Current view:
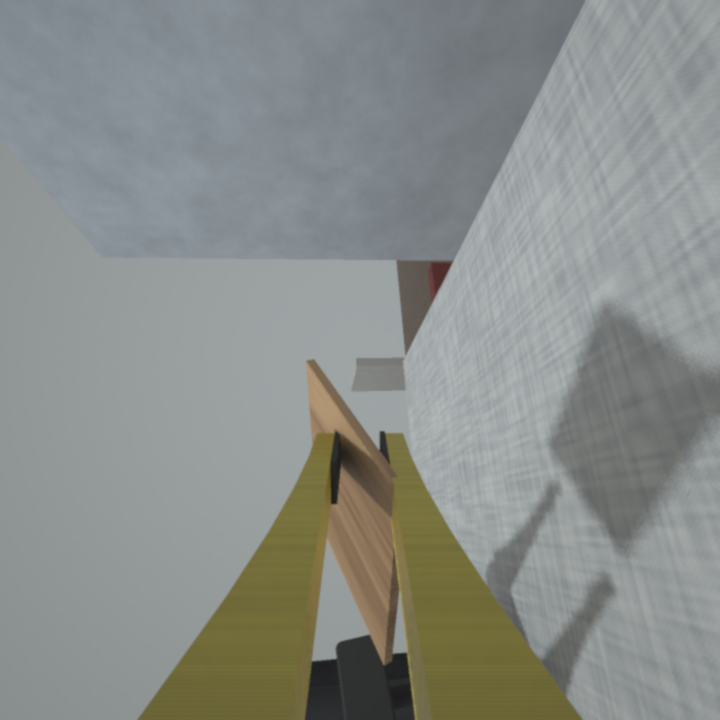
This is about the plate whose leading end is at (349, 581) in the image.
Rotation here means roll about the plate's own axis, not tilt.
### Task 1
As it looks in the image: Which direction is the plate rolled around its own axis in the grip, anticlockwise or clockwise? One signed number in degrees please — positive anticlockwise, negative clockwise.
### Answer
26

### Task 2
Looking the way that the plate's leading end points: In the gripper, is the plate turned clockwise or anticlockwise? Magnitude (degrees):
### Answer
Anticlockwise, 26°

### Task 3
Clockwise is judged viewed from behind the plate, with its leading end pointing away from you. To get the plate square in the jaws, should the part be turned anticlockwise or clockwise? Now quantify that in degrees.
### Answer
Clockwise, 26°

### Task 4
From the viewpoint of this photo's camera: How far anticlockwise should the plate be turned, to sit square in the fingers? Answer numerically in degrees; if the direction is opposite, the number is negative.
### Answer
-26
